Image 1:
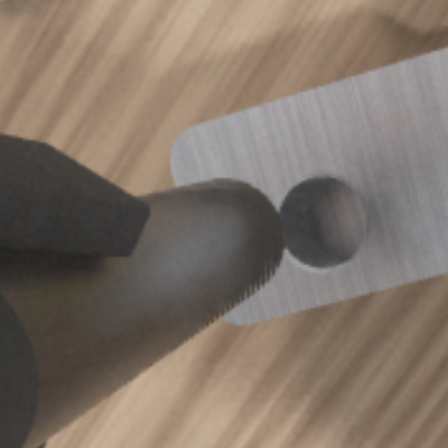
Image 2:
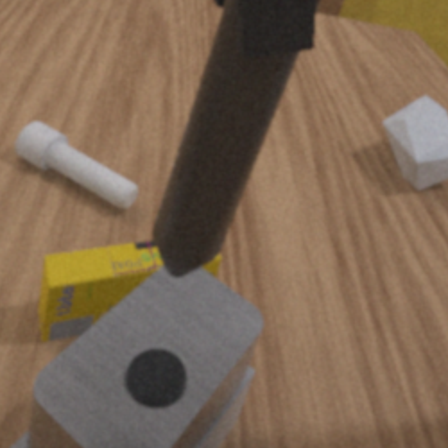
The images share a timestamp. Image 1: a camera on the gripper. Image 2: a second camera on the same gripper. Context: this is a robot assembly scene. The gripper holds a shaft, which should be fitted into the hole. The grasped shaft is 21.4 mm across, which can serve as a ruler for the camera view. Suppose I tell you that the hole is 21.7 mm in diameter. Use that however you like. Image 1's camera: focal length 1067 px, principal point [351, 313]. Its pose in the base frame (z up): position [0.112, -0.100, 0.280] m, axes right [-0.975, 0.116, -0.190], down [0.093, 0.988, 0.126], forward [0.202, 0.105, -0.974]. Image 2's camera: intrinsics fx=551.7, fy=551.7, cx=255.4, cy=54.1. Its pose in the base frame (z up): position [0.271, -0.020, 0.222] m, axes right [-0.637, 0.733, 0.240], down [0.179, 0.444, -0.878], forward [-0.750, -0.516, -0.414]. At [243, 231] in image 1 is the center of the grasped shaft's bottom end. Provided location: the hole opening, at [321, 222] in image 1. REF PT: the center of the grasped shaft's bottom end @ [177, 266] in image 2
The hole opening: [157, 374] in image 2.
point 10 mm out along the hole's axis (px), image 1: [311, 224]
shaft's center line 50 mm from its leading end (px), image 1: [156, 269]
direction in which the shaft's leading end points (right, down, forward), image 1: [0.15, -0.18, 0.97]
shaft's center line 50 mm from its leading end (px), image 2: [223, 138]
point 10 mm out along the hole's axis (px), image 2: [162, 356]
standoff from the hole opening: 53.9 mm
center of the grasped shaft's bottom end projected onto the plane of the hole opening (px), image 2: [149, 377]
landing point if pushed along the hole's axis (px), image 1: [308, 219]

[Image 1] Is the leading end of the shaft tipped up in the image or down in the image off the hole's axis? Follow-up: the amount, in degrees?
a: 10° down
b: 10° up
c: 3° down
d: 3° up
d

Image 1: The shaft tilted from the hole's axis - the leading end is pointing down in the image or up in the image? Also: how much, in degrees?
up, 3°

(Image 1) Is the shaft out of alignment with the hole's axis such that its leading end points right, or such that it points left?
left

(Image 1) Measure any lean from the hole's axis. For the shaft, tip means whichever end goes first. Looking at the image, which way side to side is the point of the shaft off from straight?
Left

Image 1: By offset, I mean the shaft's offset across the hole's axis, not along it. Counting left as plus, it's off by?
2.9 mm

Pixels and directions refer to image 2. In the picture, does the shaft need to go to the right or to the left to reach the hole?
It needs to go to the right.

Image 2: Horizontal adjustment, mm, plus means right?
2.6 mm
